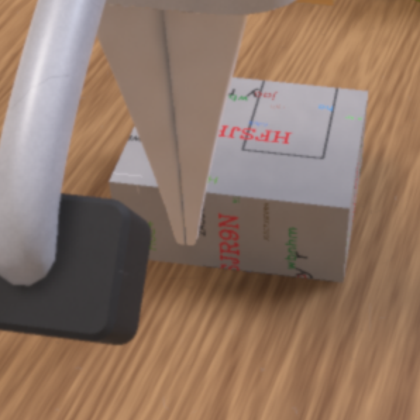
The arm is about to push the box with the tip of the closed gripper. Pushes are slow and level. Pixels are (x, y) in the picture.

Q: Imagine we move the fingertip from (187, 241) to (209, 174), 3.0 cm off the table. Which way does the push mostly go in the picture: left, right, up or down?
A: up

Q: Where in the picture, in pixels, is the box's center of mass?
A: (247, 171)

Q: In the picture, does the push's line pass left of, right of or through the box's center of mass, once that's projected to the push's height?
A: Left of it

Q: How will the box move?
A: It slides, and turns clockwise by about 5° (seen from above).
